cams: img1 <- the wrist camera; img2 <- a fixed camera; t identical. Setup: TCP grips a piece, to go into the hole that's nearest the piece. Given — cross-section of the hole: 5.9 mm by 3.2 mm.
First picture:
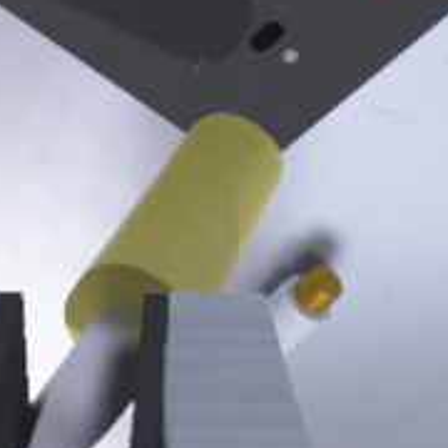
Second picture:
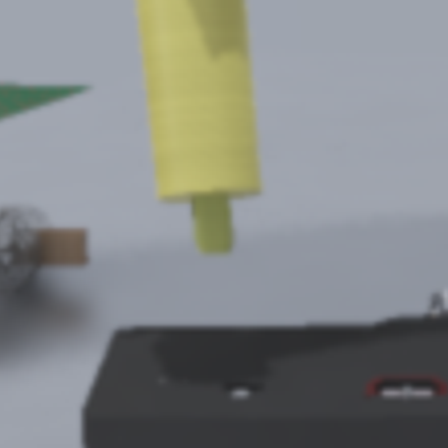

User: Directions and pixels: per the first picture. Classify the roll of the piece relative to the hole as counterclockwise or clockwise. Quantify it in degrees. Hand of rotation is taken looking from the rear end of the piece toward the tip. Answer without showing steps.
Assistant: Counterclockwise, 11°

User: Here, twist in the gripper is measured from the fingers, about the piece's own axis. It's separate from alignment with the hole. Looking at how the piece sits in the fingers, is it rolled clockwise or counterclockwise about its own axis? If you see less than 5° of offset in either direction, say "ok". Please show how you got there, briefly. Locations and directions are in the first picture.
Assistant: Across its tip, its midline runs from x=242, y=129 to x=254, y=138
Square in the fingers, that would run from x=241, y=132 to x=256, y=135
So it's rolled about 30° clockwise
Final answer: Clockwise

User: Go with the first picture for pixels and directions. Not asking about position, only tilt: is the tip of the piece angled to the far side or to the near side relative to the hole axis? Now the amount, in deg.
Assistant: Far side, 8°

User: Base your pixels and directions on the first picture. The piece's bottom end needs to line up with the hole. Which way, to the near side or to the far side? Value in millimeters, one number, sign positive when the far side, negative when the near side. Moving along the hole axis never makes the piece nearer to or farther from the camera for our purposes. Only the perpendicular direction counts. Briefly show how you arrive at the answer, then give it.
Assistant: The first picture: tip at x=248, y=133, hole at x=267, y=36
The second picture: tip at x=215, y=253, hole at x=243, y=387
Let g be the gap along the axis, d the offset away from the first picture's camera, and s the offset to the right in the first picture
s ≈ -1.6 mm
In the first picture it looks 12.5 mm out along the axis: 0.58 g + 0.81 d + 0.01 s = 12.5
In the second picture it looks 18.0 mm out along the axis: 0.97 g - 0.14 d - 0.2 s = 18.0
Solving: g = 18.5 mm, d = 2.2 mm
Final answer: -2.2

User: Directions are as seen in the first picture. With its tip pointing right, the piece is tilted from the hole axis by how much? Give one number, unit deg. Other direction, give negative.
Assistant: +16

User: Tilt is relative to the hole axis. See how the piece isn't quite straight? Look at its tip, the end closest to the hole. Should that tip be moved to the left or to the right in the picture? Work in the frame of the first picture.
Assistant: Left
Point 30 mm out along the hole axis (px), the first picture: x=258, y=181
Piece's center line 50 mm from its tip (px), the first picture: x=97, y=376
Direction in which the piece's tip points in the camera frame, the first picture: [0.34, -0.57, 0.75]
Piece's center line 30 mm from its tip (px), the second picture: x=195, y=39
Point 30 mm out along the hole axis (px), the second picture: x=230, y=170
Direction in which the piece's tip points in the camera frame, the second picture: [0.05, 0.95, -0.30]
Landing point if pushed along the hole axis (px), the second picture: x=224, y=387
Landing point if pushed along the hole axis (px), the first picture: x=254, y=48

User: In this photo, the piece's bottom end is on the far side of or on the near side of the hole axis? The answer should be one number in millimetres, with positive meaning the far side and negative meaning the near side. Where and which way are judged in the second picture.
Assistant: +0.1
